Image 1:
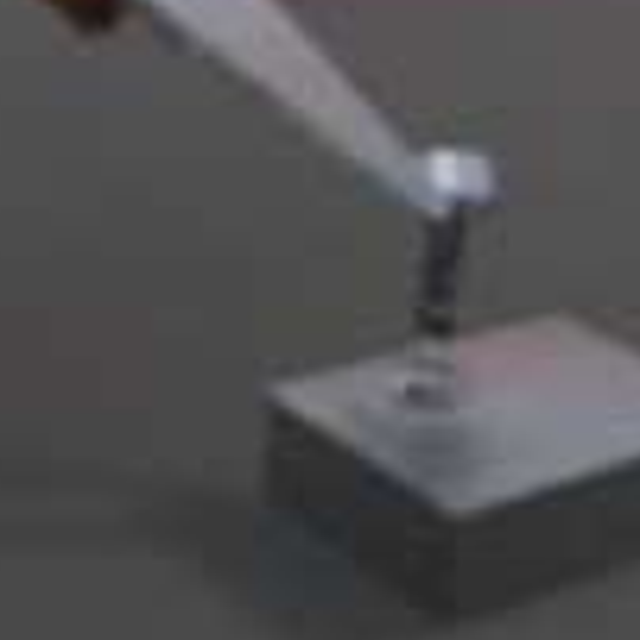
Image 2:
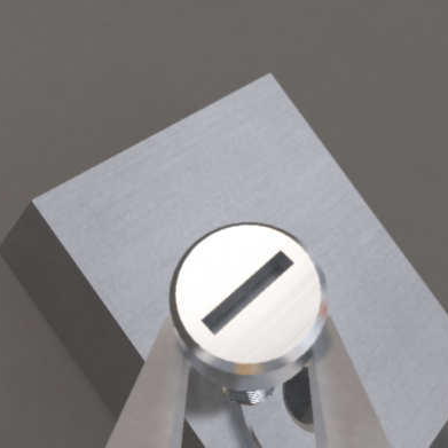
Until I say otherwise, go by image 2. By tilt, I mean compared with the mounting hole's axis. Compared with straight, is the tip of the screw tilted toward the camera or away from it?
The tip is tilted 28.4° away from the camera.
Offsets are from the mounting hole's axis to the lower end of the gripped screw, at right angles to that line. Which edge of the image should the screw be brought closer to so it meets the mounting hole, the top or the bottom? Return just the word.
bottom
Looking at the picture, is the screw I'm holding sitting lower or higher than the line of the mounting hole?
higher
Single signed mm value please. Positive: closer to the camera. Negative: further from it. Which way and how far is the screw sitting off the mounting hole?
11.3
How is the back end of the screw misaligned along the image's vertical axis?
Tilted up
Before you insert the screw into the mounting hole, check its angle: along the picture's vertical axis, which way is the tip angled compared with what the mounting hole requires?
Down
